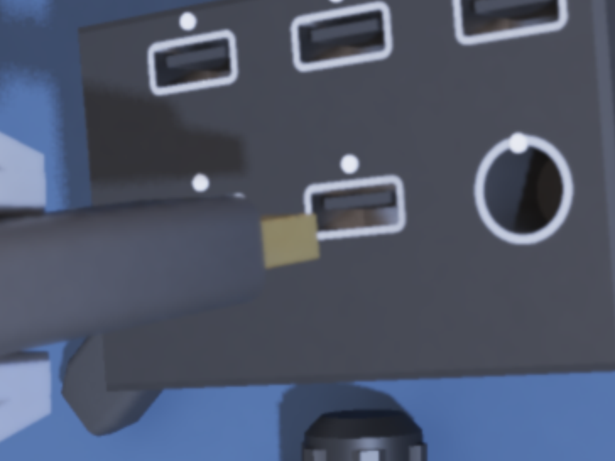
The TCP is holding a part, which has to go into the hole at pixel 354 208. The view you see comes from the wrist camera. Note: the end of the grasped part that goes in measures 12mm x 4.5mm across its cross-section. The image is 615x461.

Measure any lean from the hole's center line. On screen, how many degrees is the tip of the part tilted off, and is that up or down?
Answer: 5°, up
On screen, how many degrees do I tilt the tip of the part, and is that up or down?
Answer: 5°, down
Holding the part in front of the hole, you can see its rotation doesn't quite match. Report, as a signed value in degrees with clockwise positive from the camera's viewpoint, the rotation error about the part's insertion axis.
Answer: +3 degrees
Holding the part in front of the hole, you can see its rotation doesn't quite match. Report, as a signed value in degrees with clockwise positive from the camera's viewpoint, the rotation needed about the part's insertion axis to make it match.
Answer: -3 degrees
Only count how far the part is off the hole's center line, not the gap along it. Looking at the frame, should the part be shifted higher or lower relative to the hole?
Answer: Higher
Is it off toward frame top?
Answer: No
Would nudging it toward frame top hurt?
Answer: No
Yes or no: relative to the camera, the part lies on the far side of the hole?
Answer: No
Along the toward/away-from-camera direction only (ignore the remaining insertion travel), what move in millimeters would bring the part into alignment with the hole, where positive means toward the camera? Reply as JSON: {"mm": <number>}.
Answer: {"mm": -12.1}
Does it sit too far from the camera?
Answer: No.
